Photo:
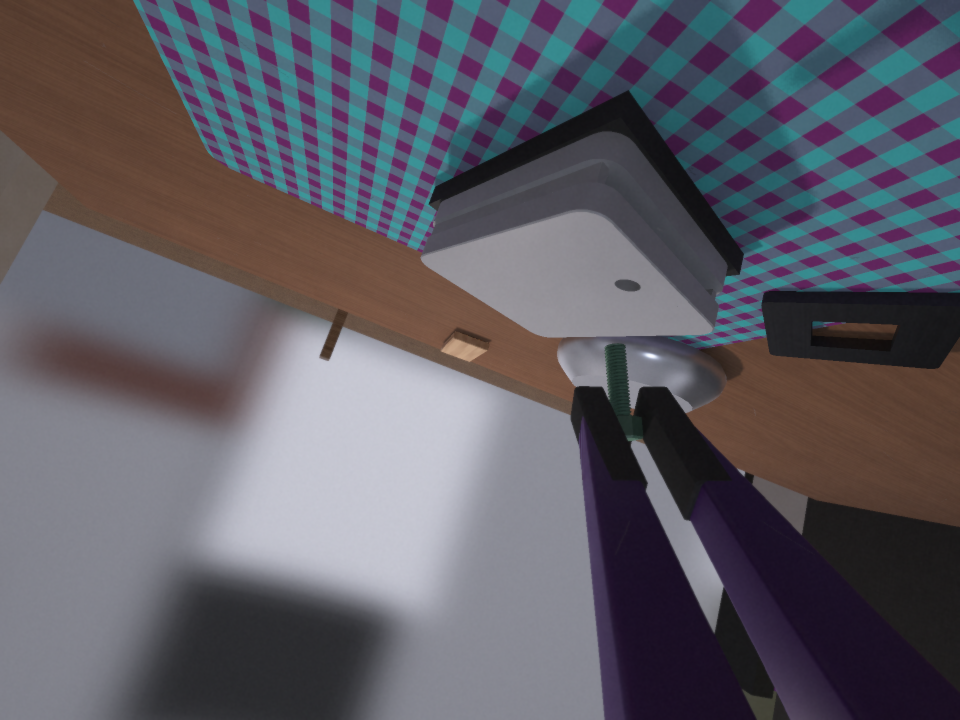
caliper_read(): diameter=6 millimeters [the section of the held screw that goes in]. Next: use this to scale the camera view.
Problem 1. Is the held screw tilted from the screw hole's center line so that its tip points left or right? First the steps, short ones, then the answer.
Tip at [614, 346]
20 mm back along its center line: [620, 416]
If it were straight, that would be at [597, 413]
The difference has a component of 23.5 px right
At about 3.84 px/mm, that's 23.5 / 3.84 = 6.1 mm
Its tail end leans asin(6.1 / 20) = 18° that way, so its tip points left
Answer: Left
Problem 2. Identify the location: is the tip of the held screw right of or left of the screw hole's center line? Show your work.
Tip at [614, 346], screw hole at [627, 285]
Gap along the axis ≈ 19.5 mm
Pushed straight in, it lands at [631, 284]
Its miss has a component of 3.1 px right
Scale that way ≈ 3.56 px/mm
Offset = 3.1 / 3.56 = 0.9 mm
Answer: Right
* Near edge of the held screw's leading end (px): [615, 343]
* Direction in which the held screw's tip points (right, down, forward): [0.00, -0.96, 0.26]
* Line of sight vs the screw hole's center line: 64°
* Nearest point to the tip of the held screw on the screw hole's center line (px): [611, 346]
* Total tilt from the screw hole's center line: 18°
